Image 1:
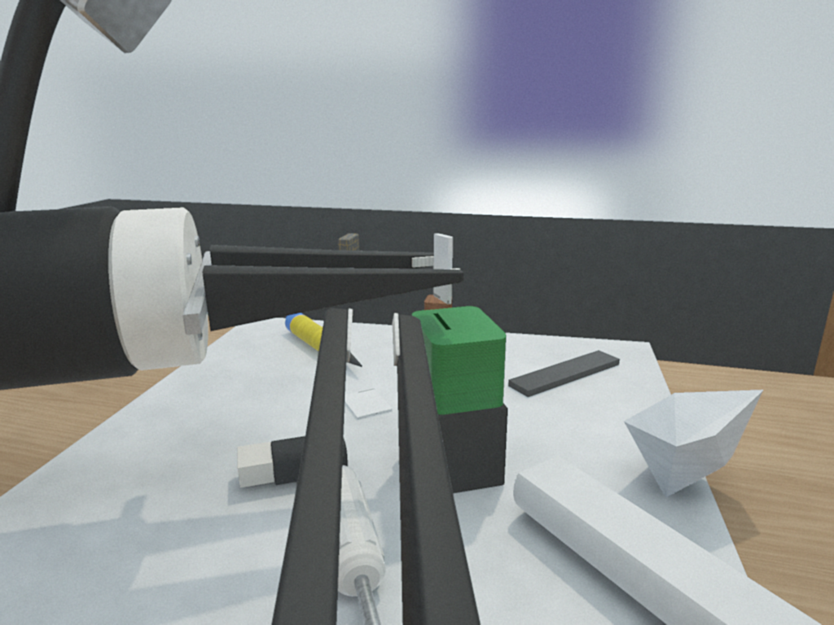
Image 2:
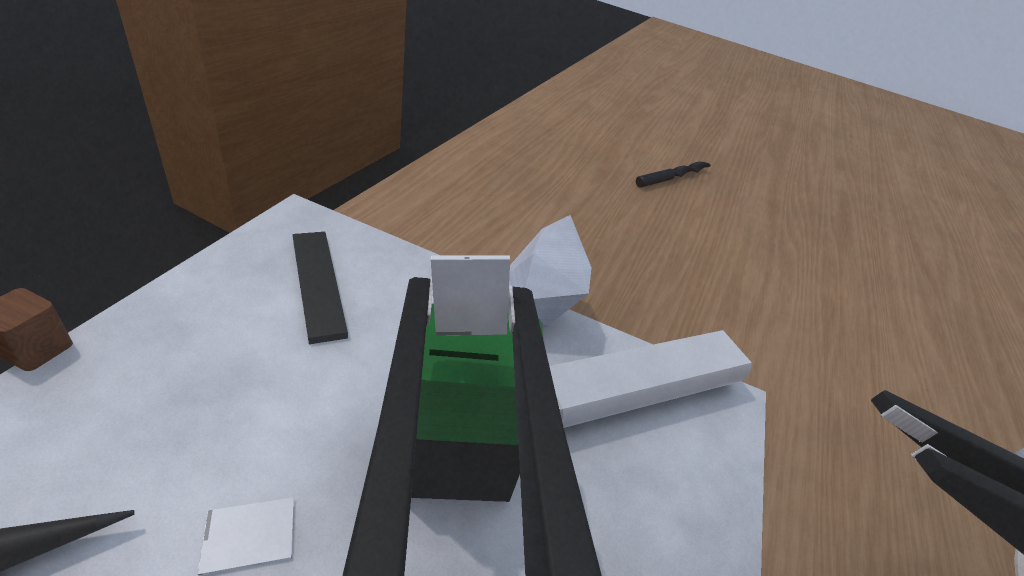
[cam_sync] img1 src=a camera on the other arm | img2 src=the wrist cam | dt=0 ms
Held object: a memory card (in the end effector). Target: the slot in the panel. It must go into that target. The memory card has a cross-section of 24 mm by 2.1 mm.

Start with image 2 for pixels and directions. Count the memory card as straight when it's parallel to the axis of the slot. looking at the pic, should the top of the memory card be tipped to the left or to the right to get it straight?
right
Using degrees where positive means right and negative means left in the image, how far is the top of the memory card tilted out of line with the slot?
-8.2°
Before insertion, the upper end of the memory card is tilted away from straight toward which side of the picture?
Left
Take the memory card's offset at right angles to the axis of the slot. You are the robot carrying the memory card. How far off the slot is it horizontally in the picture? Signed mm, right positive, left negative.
+1.1 mm
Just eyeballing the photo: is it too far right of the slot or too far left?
It's too far right.
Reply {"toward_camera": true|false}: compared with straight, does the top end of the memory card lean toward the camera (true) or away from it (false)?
{"toward_camera": false}
